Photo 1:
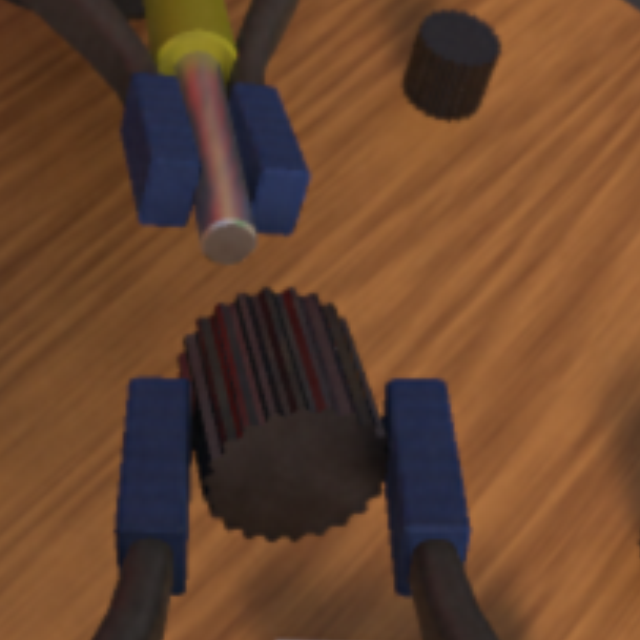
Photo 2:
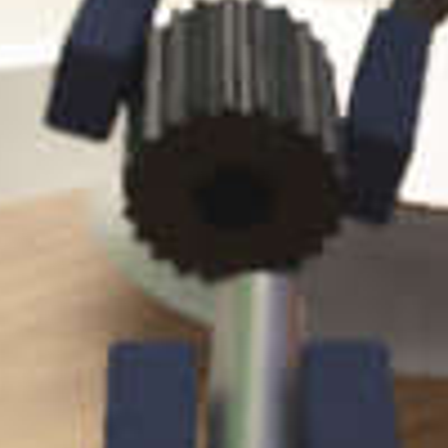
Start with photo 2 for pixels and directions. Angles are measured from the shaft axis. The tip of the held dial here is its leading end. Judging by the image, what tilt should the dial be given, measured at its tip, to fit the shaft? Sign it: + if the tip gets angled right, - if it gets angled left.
-2.8°

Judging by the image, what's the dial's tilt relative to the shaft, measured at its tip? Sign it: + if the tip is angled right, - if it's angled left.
2.8°

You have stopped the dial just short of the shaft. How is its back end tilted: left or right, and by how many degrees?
Left, 2.8°

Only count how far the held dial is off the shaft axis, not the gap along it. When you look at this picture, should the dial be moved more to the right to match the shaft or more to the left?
right

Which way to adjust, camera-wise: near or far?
Near.

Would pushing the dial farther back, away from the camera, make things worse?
Yes
